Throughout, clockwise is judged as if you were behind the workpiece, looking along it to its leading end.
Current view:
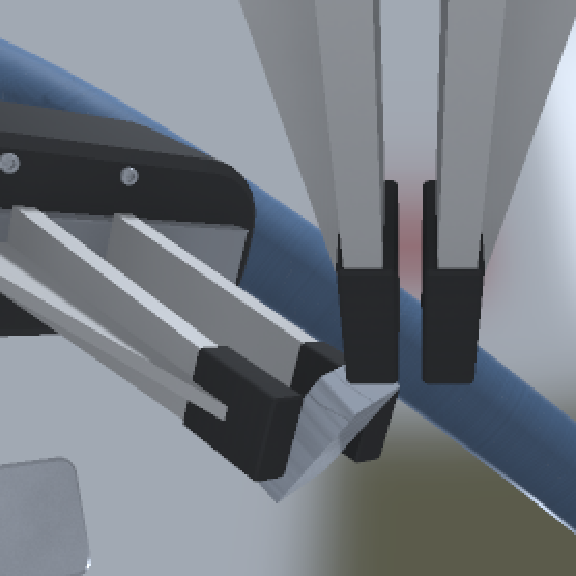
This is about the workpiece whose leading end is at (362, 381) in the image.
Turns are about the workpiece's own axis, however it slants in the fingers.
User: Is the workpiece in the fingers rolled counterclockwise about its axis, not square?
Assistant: no
